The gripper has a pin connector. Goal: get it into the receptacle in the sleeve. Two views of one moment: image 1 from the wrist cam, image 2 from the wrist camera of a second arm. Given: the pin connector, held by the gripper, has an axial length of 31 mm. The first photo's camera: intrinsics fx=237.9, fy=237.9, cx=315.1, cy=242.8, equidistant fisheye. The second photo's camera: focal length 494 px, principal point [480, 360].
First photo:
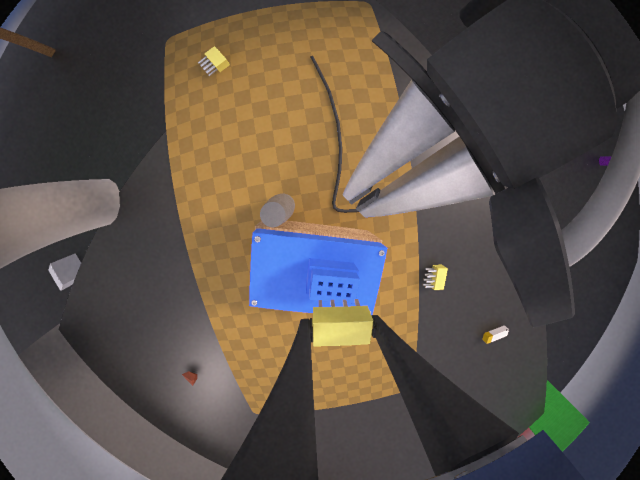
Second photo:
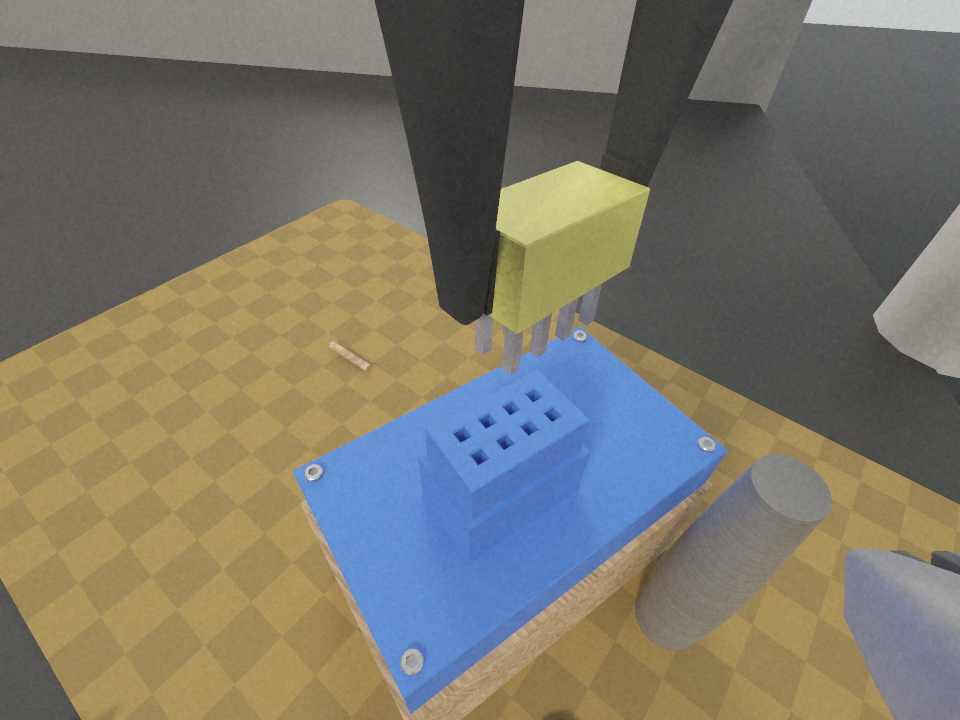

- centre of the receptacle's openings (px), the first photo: [334, 289]
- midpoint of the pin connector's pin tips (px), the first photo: [338, 306]
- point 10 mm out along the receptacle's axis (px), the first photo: [336, 295]
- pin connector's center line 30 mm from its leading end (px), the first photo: [342, 333]
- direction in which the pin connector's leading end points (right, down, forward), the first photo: [0.00, -0.28, 0.96]
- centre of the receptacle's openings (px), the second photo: [508, 423]
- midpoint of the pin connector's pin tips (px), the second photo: [536, 334]
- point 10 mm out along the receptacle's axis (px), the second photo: [511, 399]
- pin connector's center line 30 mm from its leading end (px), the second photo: [554, 201]
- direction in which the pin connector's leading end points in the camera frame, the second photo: [-0.03, 0.74, 0.67]
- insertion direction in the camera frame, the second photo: [-0.03, 0.69, 0.73]
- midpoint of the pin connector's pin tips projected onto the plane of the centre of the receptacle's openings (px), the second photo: [522, 426]
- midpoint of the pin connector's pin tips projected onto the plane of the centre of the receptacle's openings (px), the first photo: [332, 286]
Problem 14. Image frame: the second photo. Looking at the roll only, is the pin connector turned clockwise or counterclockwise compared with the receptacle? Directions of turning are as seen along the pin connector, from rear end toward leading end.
counterclockwise
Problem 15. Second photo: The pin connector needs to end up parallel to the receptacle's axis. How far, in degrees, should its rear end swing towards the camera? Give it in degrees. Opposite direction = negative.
4
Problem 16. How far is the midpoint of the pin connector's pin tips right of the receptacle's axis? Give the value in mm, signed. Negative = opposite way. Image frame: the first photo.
-1.0
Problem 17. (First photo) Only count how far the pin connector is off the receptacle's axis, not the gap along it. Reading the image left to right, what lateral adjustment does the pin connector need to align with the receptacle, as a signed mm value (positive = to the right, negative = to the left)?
+1.0 mm
